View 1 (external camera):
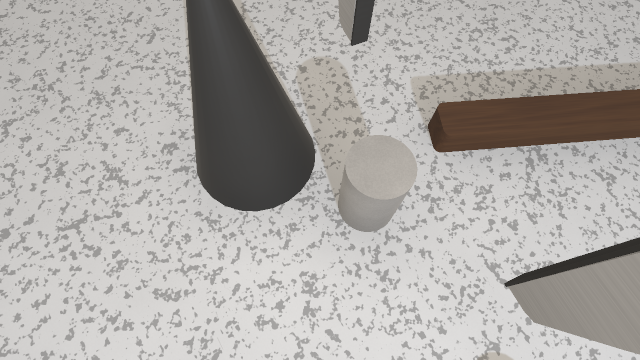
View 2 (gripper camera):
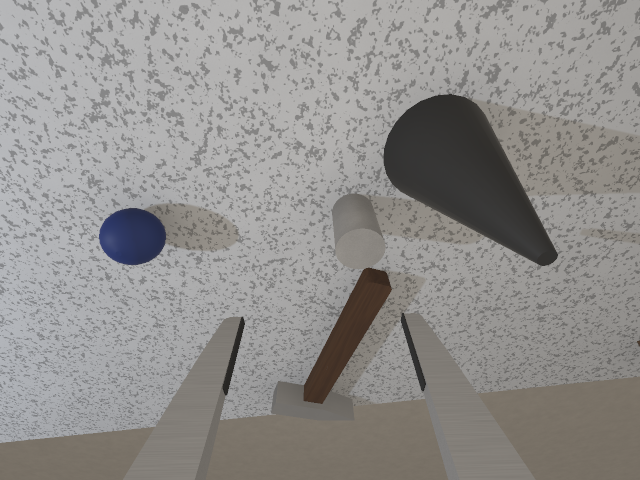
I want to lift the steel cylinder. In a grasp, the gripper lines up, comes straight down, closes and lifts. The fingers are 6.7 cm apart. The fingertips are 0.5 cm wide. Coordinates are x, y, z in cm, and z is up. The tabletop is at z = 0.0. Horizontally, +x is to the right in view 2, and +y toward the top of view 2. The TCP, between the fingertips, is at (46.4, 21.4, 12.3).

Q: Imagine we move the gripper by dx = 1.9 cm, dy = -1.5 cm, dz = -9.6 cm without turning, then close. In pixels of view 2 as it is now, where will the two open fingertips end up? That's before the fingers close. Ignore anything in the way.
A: (300, 229) and (393, 227)

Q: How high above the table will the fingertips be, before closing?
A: 2.7 cm

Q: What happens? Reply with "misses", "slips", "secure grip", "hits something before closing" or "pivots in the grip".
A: secure grip
